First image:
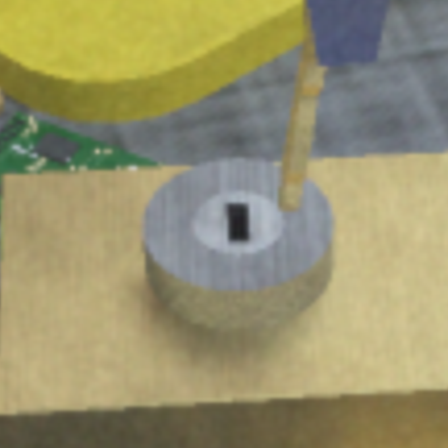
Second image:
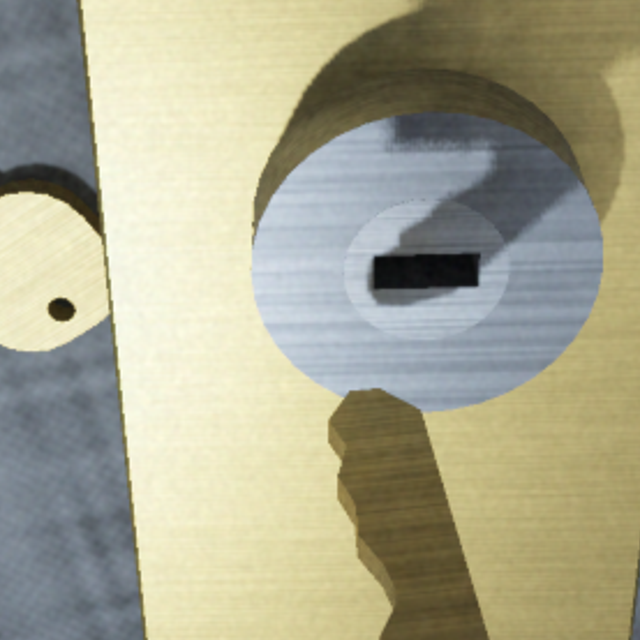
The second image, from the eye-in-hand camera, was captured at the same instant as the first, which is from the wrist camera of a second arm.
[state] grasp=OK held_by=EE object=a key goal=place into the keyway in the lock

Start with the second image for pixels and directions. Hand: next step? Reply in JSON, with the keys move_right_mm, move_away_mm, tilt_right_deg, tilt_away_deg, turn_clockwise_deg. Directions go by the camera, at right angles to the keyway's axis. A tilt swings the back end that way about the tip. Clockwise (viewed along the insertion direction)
{"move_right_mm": 6.7, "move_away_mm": -6.9, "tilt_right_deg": -7, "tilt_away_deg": -11, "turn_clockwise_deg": 0}
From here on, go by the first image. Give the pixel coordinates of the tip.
[287, 206]
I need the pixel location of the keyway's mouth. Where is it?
[238, 222]
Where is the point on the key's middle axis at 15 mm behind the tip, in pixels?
[302, 125]
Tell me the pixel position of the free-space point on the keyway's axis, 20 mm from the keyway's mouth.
[234, 128]
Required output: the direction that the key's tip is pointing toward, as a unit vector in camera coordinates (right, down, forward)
[-0.16, 0.78, 0.61]
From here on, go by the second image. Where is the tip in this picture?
[363, 400]
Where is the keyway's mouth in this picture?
[426, 271]
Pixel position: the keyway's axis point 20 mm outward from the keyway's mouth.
[449, 409]
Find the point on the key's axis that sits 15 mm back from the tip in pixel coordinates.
[399, 540]
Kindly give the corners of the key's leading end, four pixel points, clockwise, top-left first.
[349, 390], [379, 387], [378, 410], [348, 413]
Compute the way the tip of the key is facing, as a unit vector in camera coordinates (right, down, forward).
[-0.12, -0.62, 0.77]
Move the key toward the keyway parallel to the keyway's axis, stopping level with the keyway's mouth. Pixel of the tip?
[359, 344]
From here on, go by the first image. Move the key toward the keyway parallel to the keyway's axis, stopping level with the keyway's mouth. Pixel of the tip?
[287, 245]
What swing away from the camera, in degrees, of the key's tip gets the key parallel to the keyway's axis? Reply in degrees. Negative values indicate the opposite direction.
8.3
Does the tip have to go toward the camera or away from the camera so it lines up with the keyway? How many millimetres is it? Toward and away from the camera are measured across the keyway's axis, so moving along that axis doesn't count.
5.6 mm away
